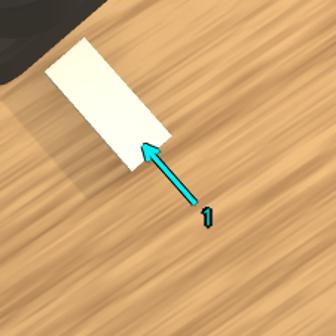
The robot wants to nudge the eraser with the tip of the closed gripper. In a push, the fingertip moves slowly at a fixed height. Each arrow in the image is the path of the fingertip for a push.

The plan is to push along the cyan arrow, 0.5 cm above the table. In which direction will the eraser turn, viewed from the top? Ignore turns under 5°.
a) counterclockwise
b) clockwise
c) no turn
c
